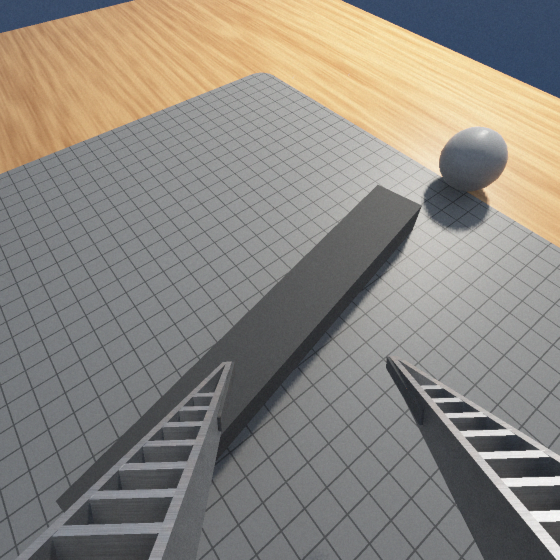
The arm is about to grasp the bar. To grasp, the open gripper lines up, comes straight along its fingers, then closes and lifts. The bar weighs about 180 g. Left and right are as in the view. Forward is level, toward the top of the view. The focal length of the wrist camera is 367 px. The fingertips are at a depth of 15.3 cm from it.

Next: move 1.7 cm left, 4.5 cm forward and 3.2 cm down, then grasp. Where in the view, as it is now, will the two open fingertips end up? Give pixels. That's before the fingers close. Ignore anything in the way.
(217, 313) and (329, 309)

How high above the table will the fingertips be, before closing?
1.8 cm

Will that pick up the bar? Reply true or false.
false

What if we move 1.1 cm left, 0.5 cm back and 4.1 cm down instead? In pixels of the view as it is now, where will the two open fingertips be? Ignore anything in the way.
(222, 408) and (348, 404)

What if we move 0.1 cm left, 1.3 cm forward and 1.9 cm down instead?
(240, 357) and (372, 353)
